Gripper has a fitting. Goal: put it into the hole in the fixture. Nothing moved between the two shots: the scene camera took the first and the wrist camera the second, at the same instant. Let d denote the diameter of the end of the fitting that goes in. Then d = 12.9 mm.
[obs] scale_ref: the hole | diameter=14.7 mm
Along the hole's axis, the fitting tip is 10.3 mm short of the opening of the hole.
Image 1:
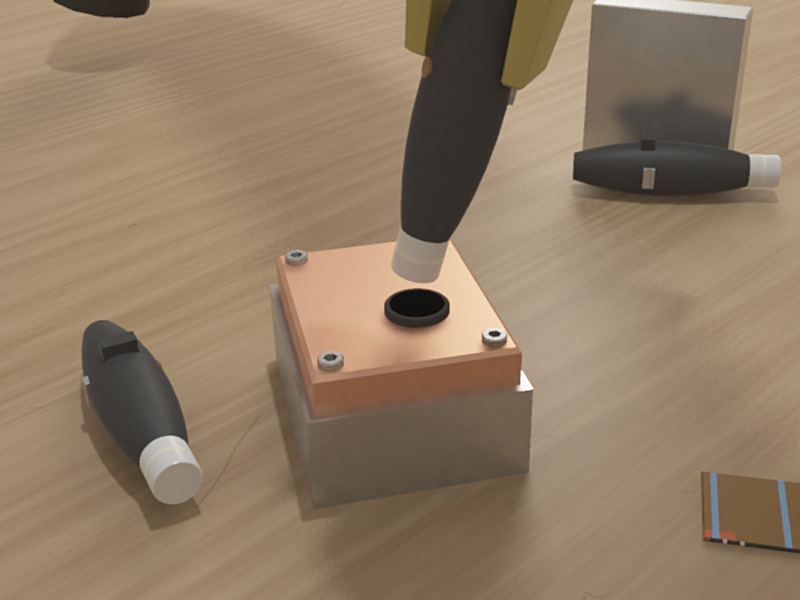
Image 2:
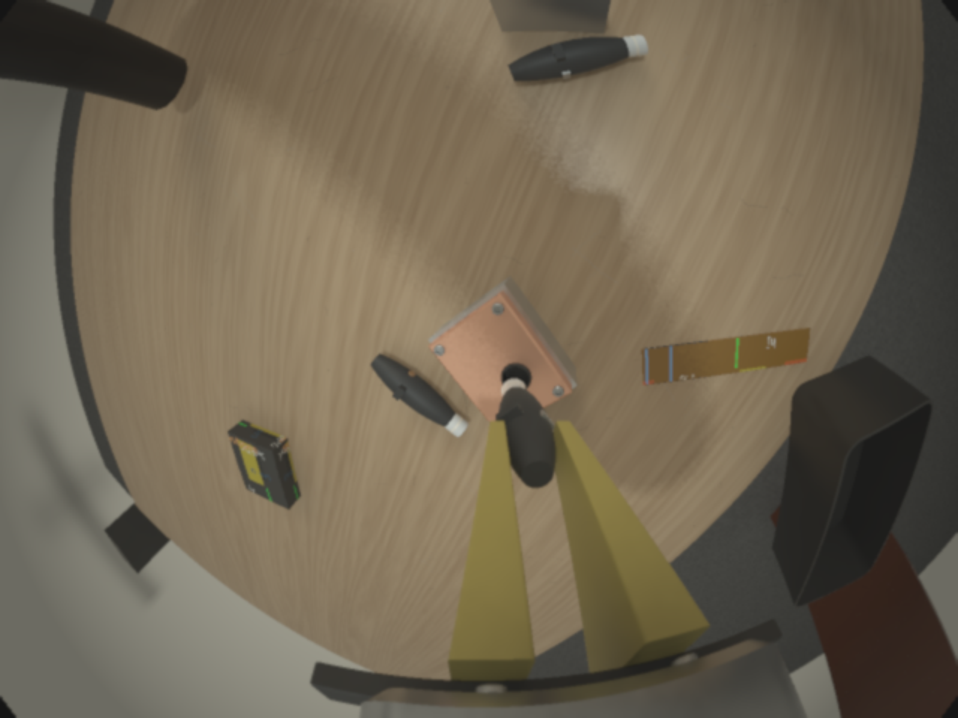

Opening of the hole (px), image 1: (416, 303)
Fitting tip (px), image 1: (414, 271)
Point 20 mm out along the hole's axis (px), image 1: (415, 234)
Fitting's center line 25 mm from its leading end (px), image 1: (438, 183)
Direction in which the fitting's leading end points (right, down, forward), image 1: [-0.24, 0.86, 0.46]
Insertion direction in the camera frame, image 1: [0.02, 0.87, 0.49]
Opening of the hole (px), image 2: (515, 378)
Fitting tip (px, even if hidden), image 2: (513, 390)
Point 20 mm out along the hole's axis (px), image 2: (510, 396)
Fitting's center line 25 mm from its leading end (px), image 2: (519, 409)
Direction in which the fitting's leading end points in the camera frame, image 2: [-0.01, -0.27, 0.96]
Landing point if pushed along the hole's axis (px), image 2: (516, 381)
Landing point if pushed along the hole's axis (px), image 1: (414, 306)
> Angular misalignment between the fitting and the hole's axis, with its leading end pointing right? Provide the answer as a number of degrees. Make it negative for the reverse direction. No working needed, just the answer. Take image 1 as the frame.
-15
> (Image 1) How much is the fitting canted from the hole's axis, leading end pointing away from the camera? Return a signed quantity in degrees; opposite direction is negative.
-1
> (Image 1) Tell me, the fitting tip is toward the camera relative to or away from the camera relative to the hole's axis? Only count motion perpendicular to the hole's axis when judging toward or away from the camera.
Toward
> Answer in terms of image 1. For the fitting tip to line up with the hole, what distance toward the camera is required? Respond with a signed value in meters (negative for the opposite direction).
-0.002
